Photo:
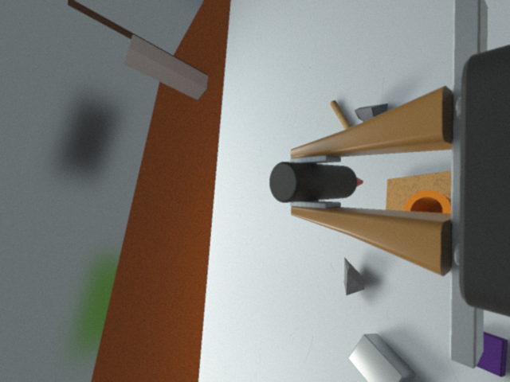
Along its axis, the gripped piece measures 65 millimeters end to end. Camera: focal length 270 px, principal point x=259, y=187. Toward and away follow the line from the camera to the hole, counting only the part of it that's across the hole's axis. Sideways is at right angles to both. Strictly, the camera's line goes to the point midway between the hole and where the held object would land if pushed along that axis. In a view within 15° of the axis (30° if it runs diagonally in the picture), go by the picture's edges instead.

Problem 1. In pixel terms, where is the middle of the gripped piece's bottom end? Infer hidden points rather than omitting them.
x=361, y=182
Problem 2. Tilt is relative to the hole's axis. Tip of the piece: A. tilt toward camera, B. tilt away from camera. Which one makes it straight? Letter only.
A
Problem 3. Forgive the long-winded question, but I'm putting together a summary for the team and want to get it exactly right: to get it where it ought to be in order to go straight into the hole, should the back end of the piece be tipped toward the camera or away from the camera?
Away
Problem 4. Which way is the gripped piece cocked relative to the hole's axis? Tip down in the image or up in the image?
Up
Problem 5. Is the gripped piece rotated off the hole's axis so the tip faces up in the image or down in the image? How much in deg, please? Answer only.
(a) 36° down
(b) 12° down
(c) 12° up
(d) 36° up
c
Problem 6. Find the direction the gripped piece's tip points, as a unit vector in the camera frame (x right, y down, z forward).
[0.75, -0.02, 0.67]
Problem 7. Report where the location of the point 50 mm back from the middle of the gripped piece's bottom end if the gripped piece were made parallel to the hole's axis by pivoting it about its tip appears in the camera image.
x=297, y=151
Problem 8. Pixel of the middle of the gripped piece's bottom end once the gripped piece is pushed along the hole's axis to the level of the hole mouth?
x=398, y=199
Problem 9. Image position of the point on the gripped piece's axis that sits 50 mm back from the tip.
x=305, y=182
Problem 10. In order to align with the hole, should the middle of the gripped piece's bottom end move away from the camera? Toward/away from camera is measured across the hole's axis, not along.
No
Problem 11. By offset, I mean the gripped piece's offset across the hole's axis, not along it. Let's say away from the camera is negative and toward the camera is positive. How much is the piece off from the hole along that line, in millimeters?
-18.5 mm
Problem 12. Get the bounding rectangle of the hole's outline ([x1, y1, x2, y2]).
[410, 197, 442, 226]
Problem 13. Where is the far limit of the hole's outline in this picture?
x=412, y=205
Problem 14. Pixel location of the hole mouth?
x=425, y=211
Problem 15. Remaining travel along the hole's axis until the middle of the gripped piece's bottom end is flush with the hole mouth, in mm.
40.1 mm
